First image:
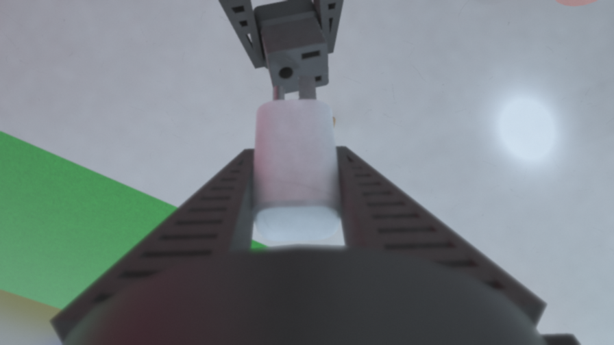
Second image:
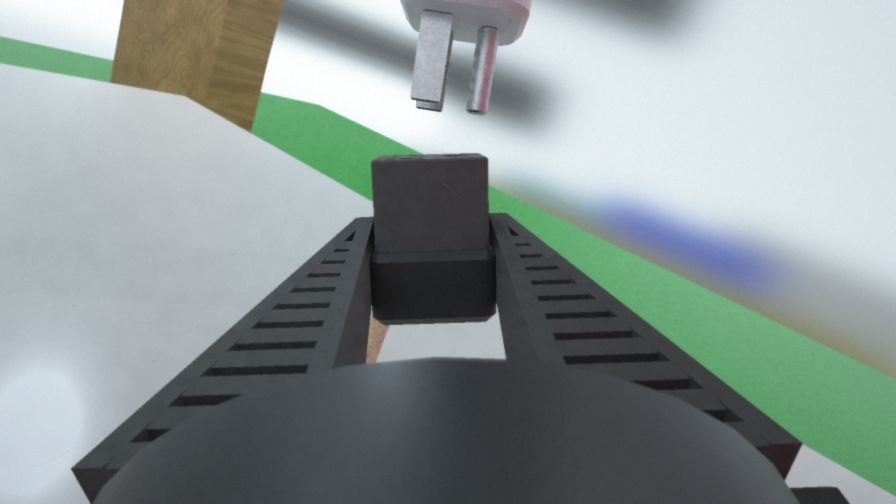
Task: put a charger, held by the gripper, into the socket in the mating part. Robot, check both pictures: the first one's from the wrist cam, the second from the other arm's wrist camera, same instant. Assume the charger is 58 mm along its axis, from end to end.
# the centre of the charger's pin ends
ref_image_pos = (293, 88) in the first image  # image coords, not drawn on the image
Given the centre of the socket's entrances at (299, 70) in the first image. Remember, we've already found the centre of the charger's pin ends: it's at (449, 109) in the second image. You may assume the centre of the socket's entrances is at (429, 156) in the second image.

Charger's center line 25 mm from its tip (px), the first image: (294, 139)
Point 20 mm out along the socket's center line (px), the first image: (310, 102)
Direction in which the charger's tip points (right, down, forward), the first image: [-0.03, -0.85, 0.53]
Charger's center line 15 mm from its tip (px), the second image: (460, 40)
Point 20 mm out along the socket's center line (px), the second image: (426, 63)
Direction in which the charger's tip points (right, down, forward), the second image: [-0.15, 0.98, 0.12]
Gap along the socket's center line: 10 mm
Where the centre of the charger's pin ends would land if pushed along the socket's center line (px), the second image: (450, 155)
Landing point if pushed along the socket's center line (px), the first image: (288, 73)
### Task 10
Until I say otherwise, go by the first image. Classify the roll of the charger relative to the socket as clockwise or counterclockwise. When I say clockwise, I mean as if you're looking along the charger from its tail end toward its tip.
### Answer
Clockwise
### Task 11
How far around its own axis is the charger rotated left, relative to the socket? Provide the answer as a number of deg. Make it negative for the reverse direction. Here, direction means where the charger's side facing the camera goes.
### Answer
-4
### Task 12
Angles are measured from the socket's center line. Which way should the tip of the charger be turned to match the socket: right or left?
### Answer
Left
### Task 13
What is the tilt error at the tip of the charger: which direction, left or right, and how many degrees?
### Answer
Right, 11°
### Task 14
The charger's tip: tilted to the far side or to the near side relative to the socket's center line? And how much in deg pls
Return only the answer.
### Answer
Near side, 4°
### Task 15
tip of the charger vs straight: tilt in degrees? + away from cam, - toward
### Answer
-4°
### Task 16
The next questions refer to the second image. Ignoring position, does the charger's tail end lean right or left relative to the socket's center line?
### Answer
Right
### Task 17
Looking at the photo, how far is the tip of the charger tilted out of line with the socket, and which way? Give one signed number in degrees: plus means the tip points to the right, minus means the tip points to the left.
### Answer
-10°
